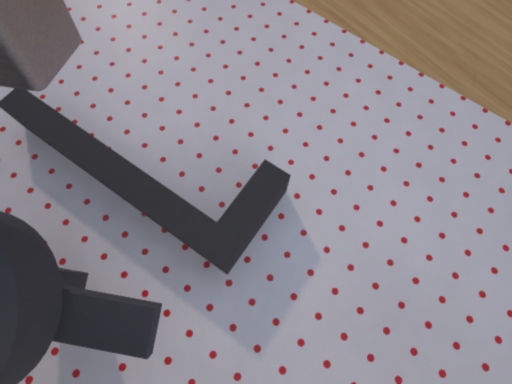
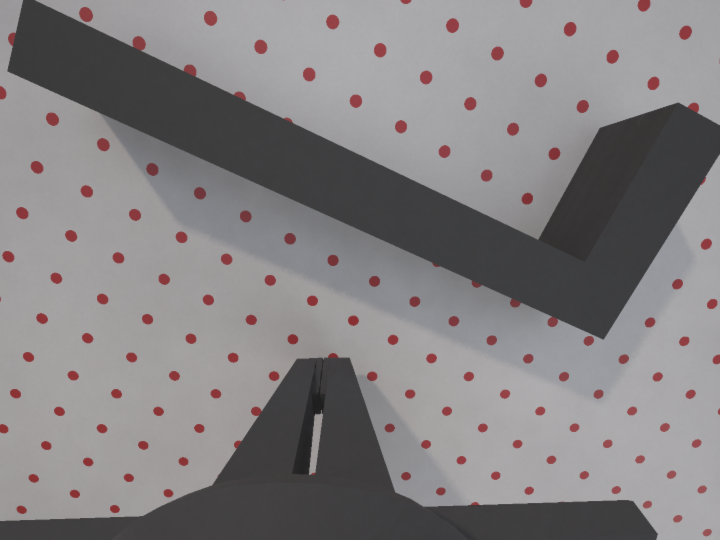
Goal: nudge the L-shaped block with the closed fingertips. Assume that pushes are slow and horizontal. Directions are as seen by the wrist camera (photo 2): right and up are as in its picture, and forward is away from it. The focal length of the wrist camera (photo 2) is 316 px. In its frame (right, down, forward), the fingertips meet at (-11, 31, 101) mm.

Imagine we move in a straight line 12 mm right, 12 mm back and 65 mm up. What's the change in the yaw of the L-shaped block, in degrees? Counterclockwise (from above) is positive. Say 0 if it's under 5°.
-16
